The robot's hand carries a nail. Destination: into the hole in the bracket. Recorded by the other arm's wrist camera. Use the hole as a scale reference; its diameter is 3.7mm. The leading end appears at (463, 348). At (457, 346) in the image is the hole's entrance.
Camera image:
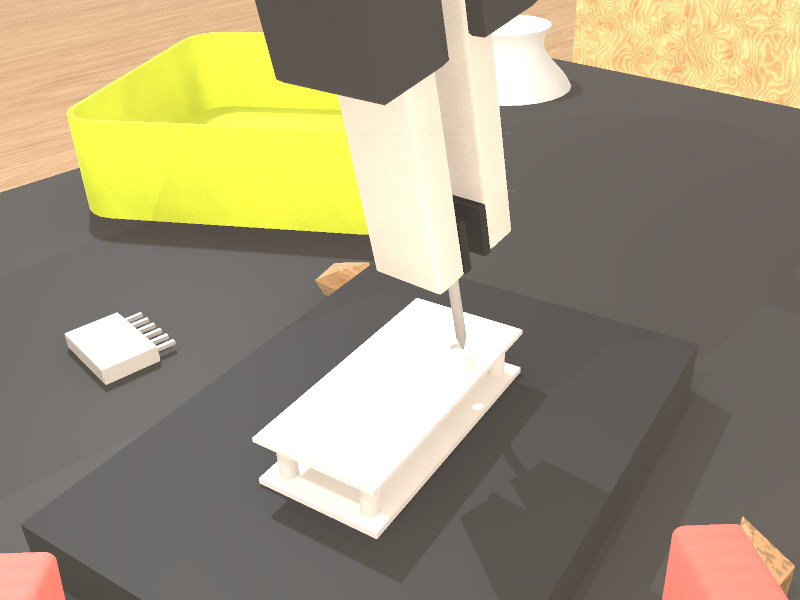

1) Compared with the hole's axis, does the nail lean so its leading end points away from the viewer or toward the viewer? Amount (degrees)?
away, 8 deg
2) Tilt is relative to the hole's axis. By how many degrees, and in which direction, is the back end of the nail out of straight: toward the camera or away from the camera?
8°, toward the camera
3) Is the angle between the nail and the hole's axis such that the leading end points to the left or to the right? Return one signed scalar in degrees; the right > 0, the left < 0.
7
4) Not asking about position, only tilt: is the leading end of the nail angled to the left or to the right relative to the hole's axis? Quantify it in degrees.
right, 7 deg
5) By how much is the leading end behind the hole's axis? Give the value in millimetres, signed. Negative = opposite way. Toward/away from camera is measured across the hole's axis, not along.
-3
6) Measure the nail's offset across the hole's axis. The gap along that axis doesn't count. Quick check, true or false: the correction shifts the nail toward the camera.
False
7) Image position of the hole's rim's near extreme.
(457, 350)
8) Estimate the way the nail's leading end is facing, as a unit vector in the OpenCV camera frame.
[0.16, 0.77, 0.62]
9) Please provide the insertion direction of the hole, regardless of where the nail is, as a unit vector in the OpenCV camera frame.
[0.03, 0.85, 0.52]
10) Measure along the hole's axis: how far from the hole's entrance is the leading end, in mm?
1 mm
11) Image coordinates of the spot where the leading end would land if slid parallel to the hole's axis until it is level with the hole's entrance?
(463, 352)
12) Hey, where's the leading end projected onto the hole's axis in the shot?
(457, 342)
